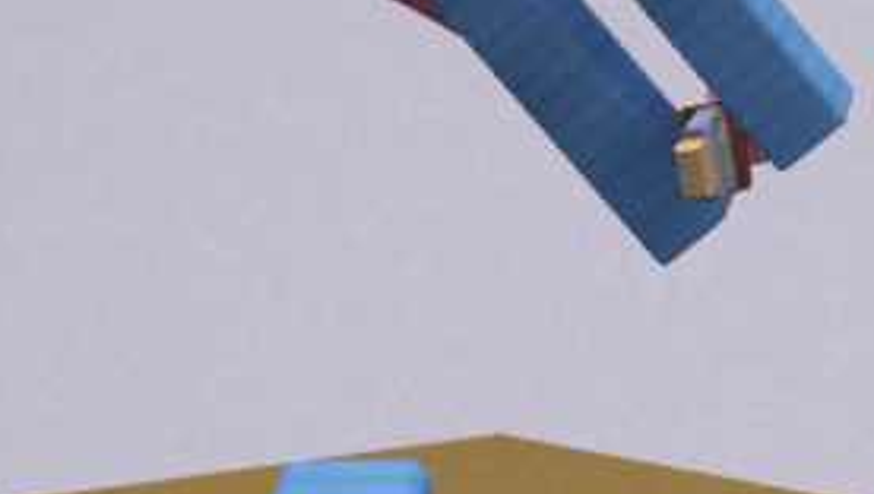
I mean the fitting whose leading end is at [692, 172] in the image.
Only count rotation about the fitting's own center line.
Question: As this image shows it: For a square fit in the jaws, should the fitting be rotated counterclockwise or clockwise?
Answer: counterclockwise
